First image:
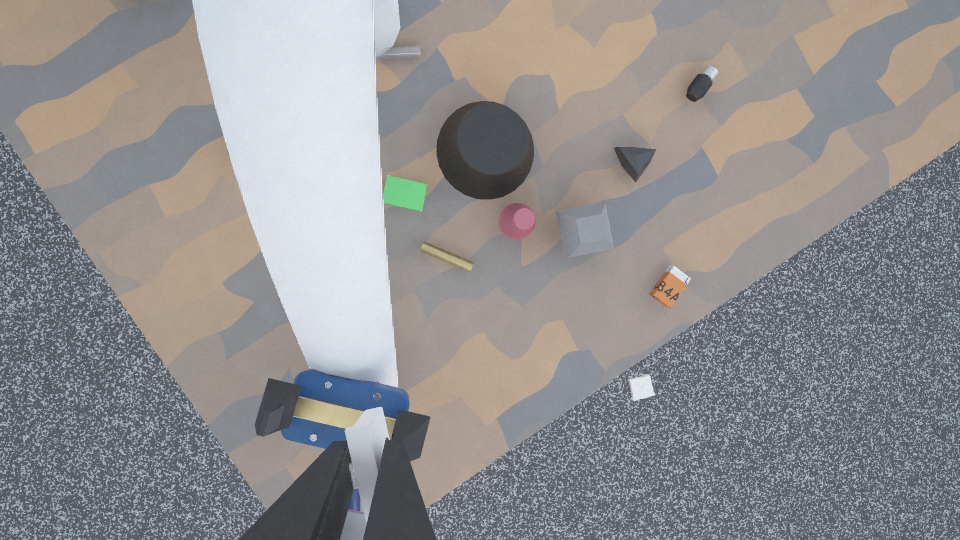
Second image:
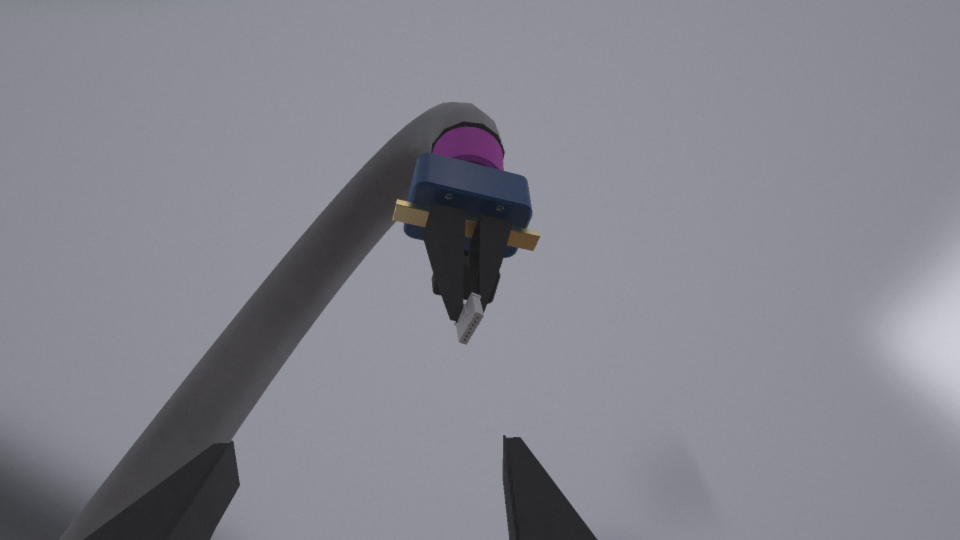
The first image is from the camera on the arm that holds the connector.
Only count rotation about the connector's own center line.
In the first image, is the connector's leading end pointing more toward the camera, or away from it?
Away
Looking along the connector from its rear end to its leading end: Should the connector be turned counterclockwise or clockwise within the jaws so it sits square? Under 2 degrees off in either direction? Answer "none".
Clockwise
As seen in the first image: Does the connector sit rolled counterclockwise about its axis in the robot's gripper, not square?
Yes
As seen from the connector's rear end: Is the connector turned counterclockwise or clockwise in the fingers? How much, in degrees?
Counterclockwise, 12 degrees
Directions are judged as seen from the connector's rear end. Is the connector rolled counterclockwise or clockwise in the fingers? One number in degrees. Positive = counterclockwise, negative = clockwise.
+12
